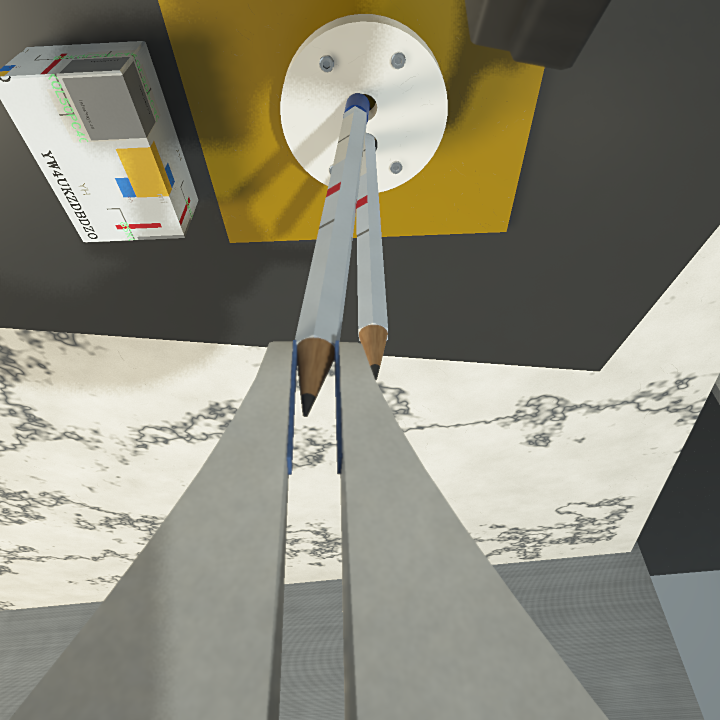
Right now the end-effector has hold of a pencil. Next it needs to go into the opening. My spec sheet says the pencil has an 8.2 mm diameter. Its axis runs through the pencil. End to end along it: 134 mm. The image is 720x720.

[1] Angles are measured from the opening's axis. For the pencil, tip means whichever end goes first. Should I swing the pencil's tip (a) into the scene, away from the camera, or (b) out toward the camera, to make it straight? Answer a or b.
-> b
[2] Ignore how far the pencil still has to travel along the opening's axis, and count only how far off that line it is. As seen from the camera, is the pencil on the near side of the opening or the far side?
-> near
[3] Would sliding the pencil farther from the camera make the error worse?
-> No
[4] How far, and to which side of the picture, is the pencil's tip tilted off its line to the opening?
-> 4° to the right
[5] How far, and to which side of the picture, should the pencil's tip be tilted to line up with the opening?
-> 4° to the left
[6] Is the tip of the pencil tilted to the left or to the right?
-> The tip is tilted to the right.
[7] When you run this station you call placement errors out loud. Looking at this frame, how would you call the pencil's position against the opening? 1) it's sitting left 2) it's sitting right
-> 1
